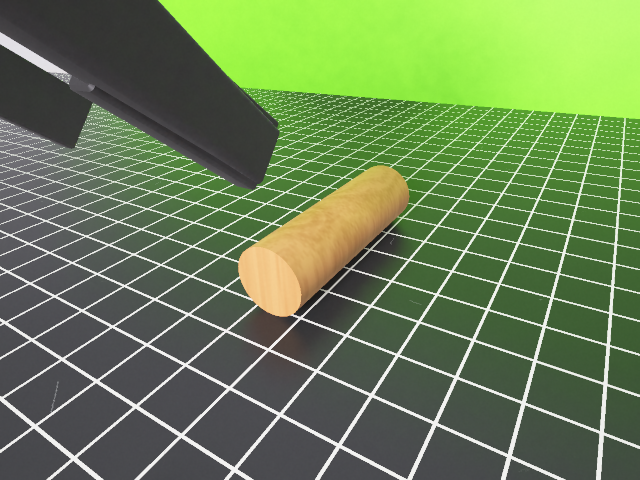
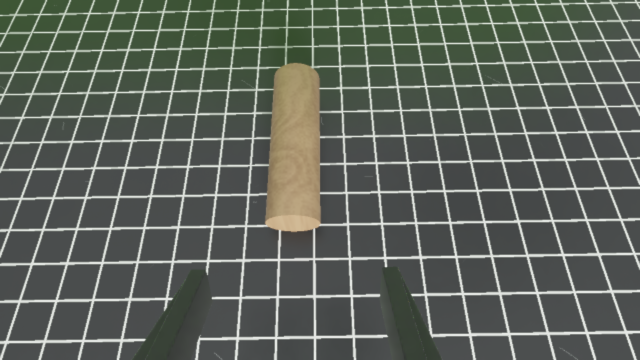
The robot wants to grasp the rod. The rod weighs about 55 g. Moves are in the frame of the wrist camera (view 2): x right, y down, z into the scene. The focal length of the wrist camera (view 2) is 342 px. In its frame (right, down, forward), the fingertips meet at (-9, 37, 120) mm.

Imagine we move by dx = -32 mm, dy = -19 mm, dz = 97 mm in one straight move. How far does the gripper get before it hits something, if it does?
About 82 mm

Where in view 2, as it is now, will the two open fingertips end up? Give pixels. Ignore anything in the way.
(208, 208) and (302, 207)

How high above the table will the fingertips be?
8 mm

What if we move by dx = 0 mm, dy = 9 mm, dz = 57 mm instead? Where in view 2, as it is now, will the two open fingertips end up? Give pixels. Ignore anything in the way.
(245, 269) and (360, 268)

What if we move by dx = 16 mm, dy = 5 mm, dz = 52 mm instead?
(274, 264) and (393, 263)

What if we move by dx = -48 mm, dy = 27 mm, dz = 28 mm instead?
(119, 328) and (257, 326)

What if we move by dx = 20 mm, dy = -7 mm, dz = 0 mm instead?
(265, 265) and (436, 263)

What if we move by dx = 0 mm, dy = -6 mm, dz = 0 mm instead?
(210, 270) and (380, 267)

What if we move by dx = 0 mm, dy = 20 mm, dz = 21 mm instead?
(226, 318) and (371, 316)

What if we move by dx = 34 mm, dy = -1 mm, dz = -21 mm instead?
(304, 306) and (511, 303)

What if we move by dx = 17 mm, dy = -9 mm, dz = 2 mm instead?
(257, 260) and (426, 258)
